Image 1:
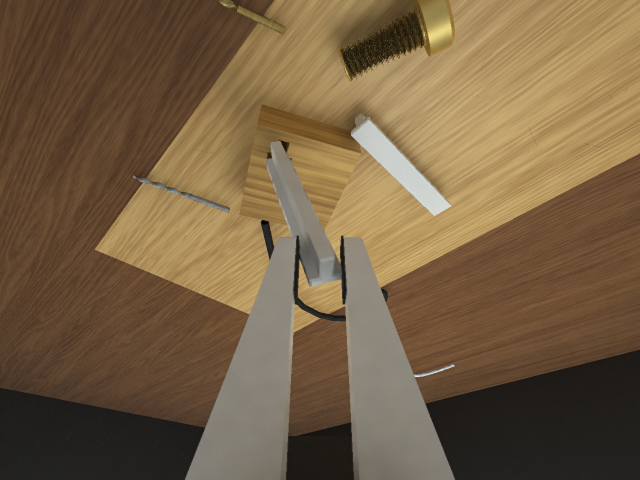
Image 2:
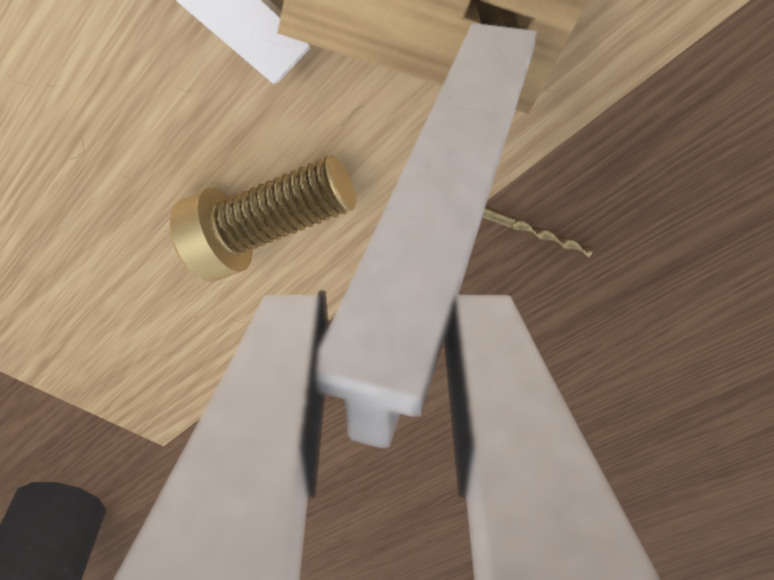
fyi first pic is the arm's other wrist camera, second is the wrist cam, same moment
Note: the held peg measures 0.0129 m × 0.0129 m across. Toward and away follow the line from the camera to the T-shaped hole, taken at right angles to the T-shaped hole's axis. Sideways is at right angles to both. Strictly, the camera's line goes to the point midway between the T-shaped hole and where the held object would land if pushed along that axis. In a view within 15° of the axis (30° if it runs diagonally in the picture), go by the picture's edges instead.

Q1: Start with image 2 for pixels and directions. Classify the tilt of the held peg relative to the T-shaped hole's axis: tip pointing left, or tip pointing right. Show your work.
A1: Tip at [500, 56]
50 mm back along its center line: [443, 208]
If it were straight, that would be at [541, 194]
The difference has a component of 97.7 px left
At about 6.69 px/mm, that's 97.7 / 6.69 = 14.6 mm
Its back end leans asin(14.6 / 50) = 17° that way, so its tip points right
So: Right
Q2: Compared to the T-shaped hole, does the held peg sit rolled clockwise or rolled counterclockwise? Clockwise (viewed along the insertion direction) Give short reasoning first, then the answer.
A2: Across its tip, its midline runs from [473, 52] to [528, 59]
Matched to the T-shaped hole, that would run from [475, 44] to [525, 67]
So it's rolled about 18° counterclockwise
So: Counterclockwise
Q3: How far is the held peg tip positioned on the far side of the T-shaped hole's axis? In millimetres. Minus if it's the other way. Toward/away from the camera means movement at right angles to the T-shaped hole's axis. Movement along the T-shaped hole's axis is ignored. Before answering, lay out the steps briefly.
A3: Image 2: tip at [500, 56], T-shaped hole at [489, 40]
Image 1: tip at [276, 152], T-shaped hole at [281, 152]
Let g be the gap along the axis, d the offset away from image 2's camera, and s the offset to the right in image 2
s ≈ 1.4 mm
In image 2 it looks 3.7 mm out along the axis: 0.39 g + 0.92 d - 0.01 s = 3.7
In image 1 it looks 0.5 mm out along the axis: 0.55 g - 0.71 d + 0.45 s = 0.5
Solving: g = 3.2 mm, d = 2.7 mm
So: 2.7
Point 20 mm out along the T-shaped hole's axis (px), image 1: [278, 174]
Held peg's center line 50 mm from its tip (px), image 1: [299, 206]
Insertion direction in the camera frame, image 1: [-0.01, -0.74, 0.67]
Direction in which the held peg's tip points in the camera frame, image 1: [-0.29, -0.65, 0.70]
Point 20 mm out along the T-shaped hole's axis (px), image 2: [500, 82]
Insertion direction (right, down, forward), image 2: [0.01, -0.68, 0.73]
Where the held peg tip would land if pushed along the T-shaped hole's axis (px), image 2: [499, 49]
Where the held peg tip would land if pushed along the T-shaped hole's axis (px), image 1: [276, 149]
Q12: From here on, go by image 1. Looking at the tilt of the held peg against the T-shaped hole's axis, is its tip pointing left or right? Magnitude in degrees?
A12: Left, 15 deg
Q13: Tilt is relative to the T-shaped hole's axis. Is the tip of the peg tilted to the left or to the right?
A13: The tip is tilted to the left.
